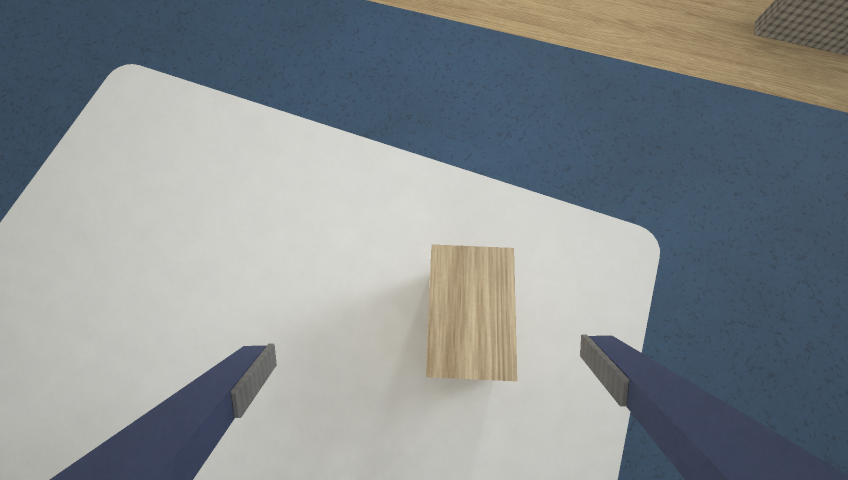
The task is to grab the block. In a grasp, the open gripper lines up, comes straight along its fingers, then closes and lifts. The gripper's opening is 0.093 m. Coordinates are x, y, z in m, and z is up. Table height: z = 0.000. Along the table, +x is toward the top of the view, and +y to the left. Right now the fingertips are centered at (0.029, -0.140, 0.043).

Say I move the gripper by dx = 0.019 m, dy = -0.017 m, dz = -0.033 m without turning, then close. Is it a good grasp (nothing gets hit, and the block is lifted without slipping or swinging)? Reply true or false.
true

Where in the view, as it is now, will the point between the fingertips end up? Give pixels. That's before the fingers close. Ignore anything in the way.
(469, 303)

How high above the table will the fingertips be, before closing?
0.010 m
